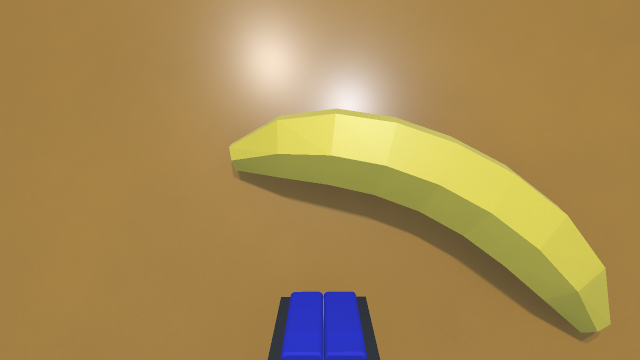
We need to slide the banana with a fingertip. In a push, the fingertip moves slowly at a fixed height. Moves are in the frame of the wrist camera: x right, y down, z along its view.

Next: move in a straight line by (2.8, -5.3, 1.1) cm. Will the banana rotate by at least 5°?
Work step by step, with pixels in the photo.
The push goes from (323, 332) to (411, 151).
In the photo, it goes mostly up.
The center of mass is at (429, 187).
The push's line passes left of the center of mass.
Pushing up, left of the center of mass, turns it clockwise.
Answer: Yes.
